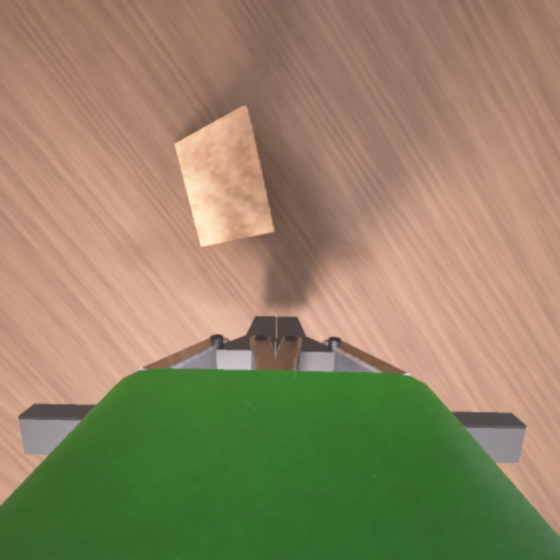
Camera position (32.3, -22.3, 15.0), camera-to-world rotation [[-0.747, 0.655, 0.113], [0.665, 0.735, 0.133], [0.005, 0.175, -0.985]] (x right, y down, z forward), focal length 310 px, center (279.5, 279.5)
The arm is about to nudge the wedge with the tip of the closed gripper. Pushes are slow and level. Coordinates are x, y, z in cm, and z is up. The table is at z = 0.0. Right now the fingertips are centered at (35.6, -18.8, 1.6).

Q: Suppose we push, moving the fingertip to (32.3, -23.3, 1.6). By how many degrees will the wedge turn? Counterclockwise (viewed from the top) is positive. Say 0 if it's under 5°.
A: 10
